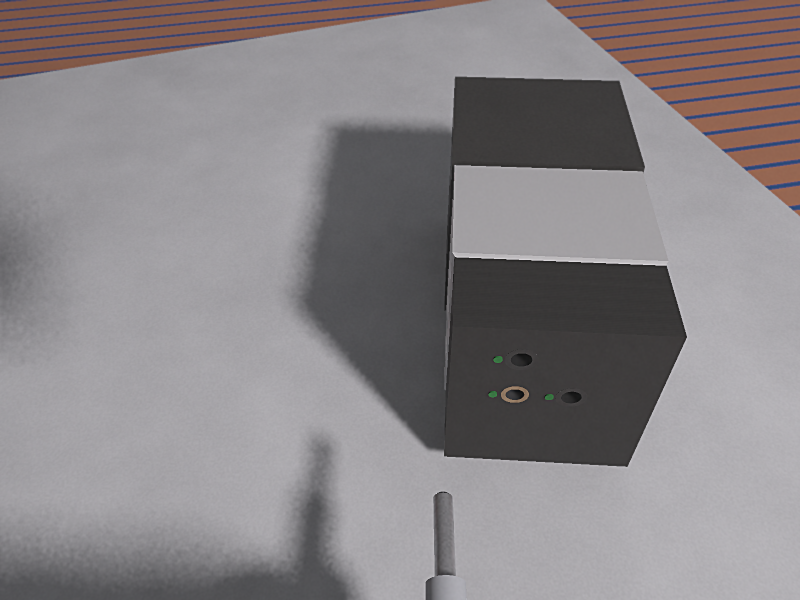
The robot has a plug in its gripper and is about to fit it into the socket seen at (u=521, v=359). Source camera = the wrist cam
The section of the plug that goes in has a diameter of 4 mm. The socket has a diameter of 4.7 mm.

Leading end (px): (442, 494)
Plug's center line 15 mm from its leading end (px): (445, 567)
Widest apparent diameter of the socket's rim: 22 px
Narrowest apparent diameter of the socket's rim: 13 px
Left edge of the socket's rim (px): (510, 359)
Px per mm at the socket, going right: 4.6
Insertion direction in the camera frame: [0.07, -0.73, 0.68]
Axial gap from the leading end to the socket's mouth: 27.9 mm
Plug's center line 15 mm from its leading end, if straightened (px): (440, 568)
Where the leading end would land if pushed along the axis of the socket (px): (446, 384)

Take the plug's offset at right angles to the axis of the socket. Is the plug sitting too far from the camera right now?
Yes

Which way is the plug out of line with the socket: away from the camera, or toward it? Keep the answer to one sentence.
It is out of line away from the camera.

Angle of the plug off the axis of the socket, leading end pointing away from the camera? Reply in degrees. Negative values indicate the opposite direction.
1
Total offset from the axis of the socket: 19.2 mm
